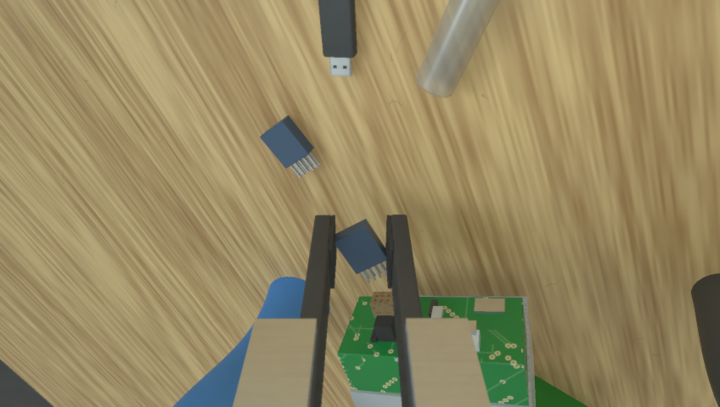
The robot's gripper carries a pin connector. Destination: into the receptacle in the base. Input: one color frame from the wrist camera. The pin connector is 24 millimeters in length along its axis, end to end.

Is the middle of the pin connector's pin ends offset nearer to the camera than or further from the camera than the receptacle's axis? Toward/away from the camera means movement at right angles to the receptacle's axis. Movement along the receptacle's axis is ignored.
further
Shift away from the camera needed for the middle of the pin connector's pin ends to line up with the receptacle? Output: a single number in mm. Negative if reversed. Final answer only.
-3.4
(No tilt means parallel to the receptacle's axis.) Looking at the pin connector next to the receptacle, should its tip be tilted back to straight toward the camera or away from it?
Its tip should be tilted back away from the camera.
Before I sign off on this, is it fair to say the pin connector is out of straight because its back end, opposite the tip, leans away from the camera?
Yes
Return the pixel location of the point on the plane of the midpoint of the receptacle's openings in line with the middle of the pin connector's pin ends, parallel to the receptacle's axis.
[386, 292]
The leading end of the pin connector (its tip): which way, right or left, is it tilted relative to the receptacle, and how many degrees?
Right, 15°
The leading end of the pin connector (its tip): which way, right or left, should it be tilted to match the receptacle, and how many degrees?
Left, 15°
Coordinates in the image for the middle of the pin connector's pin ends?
[380, 275]
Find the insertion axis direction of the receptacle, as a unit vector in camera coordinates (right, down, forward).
[0.26, 0.83, 0.49]
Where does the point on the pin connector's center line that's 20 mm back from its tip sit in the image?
[354, 237]
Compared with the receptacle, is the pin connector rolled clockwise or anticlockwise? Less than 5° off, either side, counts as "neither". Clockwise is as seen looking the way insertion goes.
anticlockwise
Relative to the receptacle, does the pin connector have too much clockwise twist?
No.
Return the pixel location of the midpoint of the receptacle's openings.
[388, 297]
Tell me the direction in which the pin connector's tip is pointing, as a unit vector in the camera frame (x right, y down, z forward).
[0.51, 0.77, 0.38]
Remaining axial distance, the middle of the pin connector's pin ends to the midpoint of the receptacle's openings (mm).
9.1 mm
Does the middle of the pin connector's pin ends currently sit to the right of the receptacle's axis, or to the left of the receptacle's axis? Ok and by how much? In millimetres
left, 0.3 mm
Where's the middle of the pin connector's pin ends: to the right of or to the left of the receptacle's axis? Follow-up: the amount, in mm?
left, 0.3 mm
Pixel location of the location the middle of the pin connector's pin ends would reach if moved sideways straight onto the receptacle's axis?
[383, 280]
